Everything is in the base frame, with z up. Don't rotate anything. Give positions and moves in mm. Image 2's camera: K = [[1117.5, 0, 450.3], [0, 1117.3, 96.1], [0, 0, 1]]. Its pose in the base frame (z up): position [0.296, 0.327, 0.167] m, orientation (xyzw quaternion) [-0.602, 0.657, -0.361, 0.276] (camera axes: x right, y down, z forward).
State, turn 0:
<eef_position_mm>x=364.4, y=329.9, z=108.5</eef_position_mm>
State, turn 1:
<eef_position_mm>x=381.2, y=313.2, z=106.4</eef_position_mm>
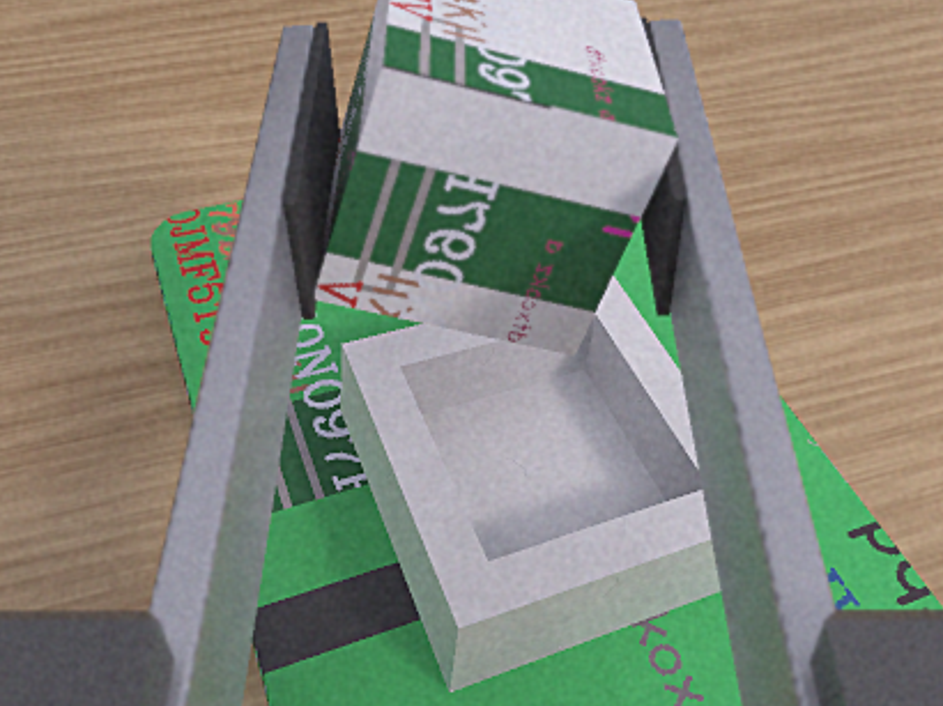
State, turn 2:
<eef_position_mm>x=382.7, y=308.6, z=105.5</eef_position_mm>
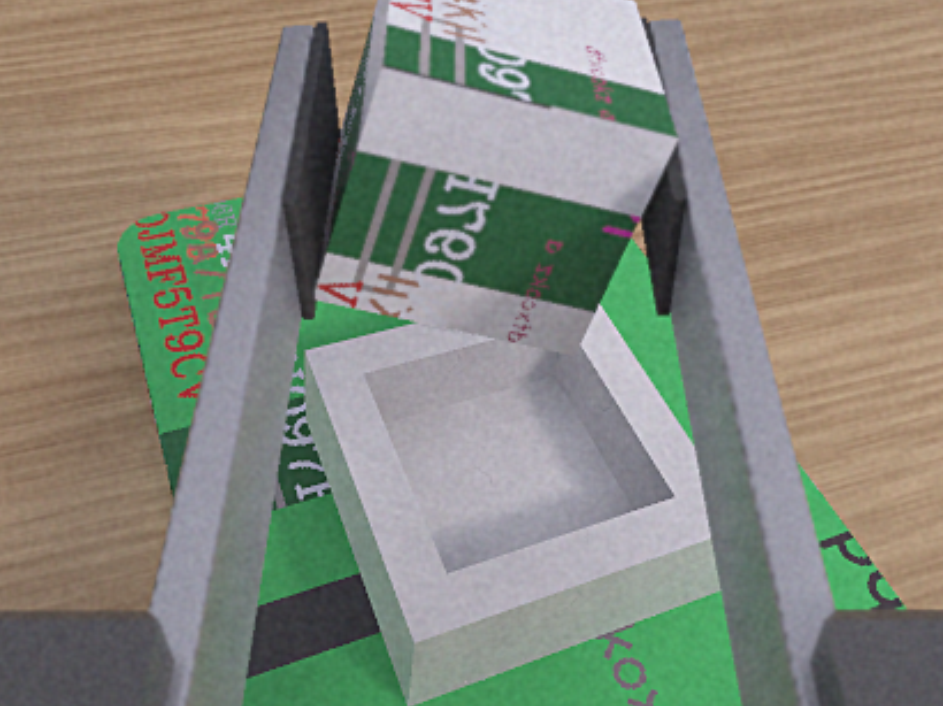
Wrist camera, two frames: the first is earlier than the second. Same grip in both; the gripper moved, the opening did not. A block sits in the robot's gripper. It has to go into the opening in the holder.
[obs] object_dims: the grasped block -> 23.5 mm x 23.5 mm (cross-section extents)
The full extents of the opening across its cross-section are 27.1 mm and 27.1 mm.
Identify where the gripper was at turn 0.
x=364.4, y=329.9, z=108.5
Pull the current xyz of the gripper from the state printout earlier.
x=382.7, y=308.6, z=105.5
